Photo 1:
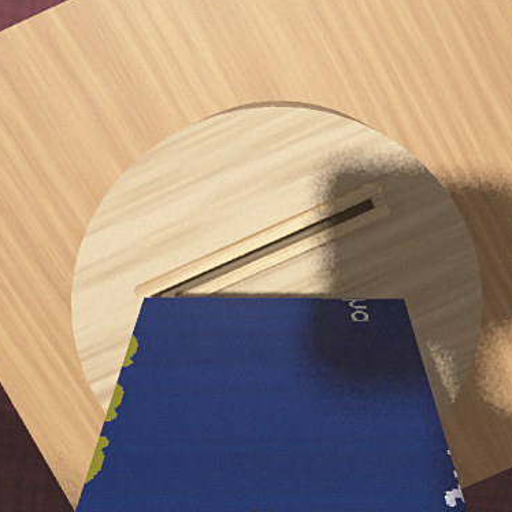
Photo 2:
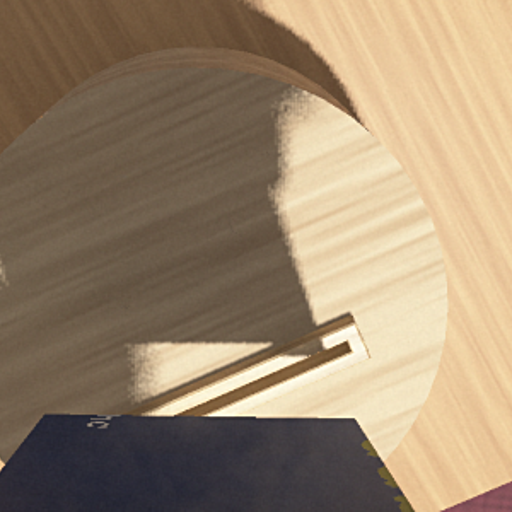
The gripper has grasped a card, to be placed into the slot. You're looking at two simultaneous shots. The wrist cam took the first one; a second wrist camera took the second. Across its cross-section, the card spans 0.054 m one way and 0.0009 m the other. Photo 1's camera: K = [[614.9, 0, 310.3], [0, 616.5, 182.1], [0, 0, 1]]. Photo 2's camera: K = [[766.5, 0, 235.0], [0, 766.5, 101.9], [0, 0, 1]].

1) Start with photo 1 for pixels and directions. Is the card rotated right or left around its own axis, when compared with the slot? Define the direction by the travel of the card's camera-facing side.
right
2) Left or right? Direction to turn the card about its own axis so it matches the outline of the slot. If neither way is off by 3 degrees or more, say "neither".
left
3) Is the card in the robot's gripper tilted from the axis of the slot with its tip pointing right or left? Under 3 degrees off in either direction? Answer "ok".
ok
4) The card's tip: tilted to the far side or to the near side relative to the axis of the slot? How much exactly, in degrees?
near side, 17 degrees
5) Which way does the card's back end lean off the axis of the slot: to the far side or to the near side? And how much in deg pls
far side, 17 degrees
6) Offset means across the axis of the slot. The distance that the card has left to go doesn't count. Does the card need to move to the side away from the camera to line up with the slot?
No
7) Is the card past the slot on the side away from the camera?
Yes
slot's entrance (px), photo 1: (262, 252)
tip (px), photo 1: (275, 299)
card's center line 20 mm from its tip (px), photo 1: (275, 367)
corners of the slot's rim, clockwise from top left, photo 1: (150, 296), (370, 198), (374, 208), (155, 305)
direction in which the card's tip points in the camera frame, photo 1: [-0.05, -0.44, 0.90]
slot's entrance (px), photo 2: (218, 403)
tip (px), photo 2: (200, 418)
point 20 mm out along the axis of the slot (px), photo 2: (220, 469)
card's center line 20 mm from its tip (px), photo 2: (198, 456)
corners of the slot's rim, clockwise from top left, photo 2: (85, 454), (347, 341), (352, 352), (91, 464)
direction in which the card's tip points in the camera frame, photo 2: [-0.03, 0.12, 0.99]
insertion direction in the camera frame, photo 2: [-0.04, -0.17, 0.99]
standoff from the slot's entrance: 14.4 mm
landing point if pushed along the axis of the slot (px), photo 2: (200, 375)
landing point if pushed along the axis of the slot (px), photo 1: (276, 277)
